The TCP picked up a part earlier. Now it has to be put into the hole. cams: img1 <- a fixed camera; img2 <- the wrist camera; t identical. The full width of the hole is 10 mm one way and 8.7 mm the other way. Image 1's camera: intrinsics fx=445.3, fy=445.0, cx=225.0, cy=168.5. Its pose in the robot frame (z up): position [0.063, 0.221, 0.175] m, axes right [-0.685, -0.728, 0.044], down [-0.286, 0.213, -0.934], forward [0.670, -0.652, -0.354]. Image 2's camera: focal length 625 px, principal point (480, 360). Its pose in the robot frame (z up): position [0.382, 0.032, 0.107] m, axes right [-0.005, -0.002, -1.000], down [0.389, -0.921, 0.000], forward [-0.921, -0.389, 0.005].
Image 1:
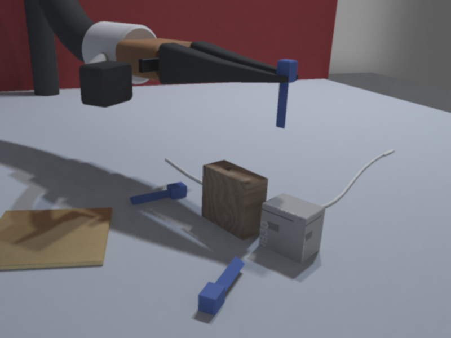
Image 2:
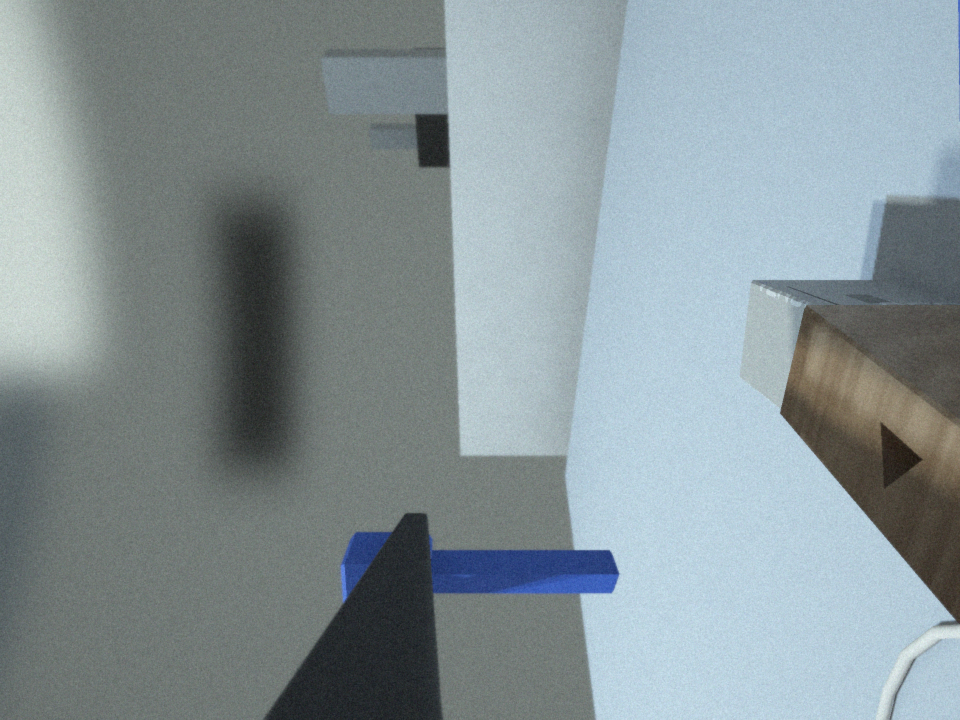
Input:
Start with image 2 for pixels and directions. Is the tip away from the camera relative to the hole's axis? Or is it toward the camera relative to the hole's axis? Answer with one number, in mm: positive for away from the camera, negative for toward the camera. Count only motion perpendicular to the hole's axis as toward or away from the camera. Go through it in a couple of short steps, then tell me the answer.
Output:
Image 2: tip at (615, 572), hole at (894, 456)
Image 1: tip at (281, 127), hole at (227, 168)
Let g be the gap along the axis, d the offset away from image 2's camera, and s the offset downward in image 2
s ≈ 18.8 mm
In image 2 it looks 48.6 mm out along the axis: 0.84 g + 0.54 d - 0.06 s = 48.6
In image 1 it looks 42.4 mm across the axis (right is positive): 0.99 d + 0.14 s = 42.4
Solving: g = 33.4 mm, d = 40.2 mm
Final answer: 40.2
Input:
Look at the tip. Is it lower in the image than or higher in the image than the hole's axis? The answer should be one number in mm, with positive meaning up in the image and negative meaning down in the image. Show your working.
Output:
Tip at (615, 572), hole at (894, 456)
Gap along the axis ≈ 33.2 mm
Pushed straight in, it lands at (782, 572)
Its miss has a component of 114.3 px down in the image
Scale that way ≈ 6.07 px/mm
Offset = 114.3 / 6.07 = 18.8 mm
Final answer: -18.8
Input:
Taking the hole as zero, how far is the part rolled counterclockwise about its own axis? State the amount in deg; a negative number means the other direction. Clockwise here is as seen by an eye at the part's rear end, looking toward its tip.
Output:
10
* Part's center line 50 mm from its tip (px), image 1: (287, 64)
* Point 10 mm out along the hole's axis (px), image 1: (228, 157)
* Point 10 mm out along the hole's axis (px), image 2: (825, 456)
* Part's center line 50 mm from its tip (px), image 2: (364, 572)
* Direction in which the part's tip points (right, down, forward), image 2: [1.00, 0.00, 0.00]
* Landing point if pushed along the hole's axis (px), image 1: (278, 165)
